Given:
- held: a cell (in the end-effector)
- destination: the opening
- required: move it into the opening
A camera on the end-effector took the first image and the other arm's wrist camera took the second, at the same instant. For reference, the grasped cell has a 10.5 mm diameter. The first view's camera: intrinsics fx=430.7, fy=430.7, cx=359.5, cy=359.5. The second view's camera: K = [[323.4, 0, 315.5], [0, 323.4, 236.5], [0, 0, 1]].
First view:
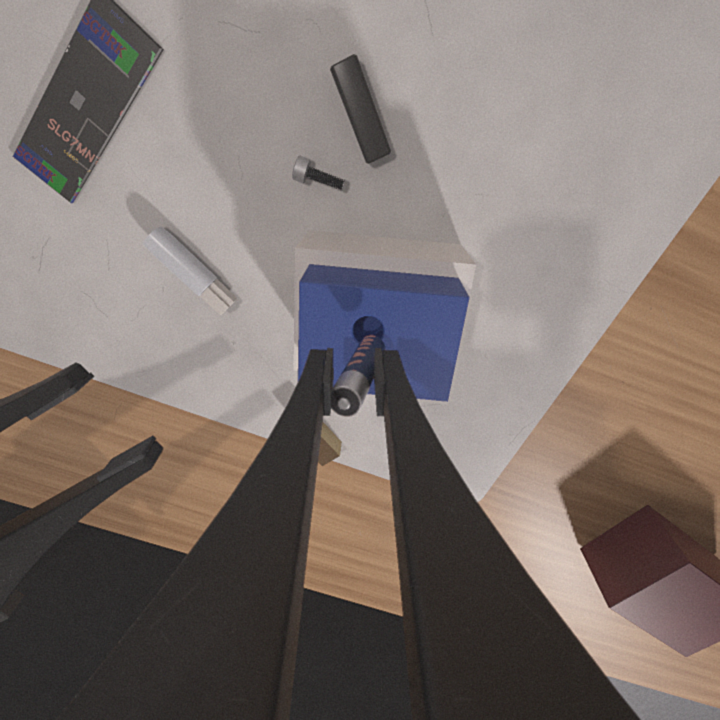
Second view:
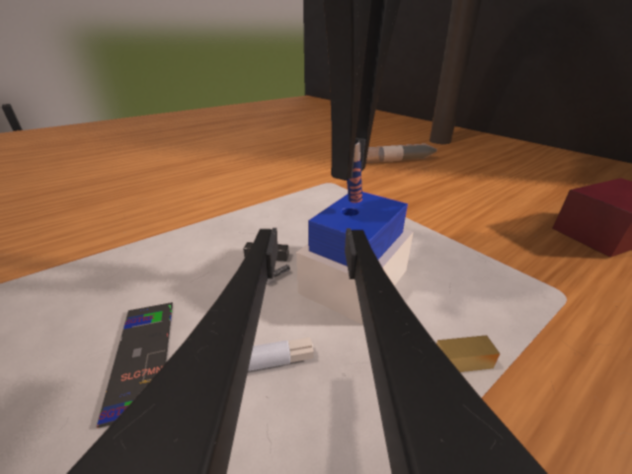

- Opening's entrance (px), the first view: [367, 330]
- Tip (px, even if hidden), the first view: [372, 347]
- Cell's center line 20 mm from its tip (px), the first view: [361, 369]
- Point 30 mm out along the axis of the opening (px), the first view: [365, 365]
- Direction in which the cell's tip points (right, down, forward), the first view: [0.22, -0.40, 0.89]
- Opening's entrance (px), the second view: [349, 211]
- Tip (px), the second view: [355, 199]
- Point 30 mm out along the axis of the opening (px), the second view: [352, 173]
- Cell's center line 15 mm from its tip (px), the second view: [354, 181]
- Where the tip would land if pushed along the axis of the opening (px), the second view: [354, 211]
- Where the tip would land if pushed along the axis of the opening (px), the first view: [372, 337]
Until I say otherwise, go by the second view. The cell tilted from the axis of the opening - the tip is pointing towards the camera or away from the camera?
Away
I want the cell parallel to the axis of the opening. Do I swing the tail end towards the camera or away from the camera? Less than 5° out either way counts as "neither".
Away
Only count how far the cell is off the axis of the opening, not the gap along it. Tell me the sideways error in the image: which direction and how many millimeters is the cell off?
Right, 3.4 mm
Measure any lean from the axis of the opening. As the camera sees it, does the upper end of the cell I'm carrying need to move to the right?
Yes
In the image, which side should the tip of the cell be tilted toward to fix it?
Left
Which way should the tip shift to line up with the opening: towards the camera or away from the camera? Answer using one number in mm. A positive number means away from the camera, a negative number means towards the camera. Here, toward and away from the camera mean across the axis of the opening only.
-0.8
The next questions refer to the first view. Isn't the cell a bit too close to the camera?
No
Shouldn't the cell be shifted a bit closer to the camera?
Yes
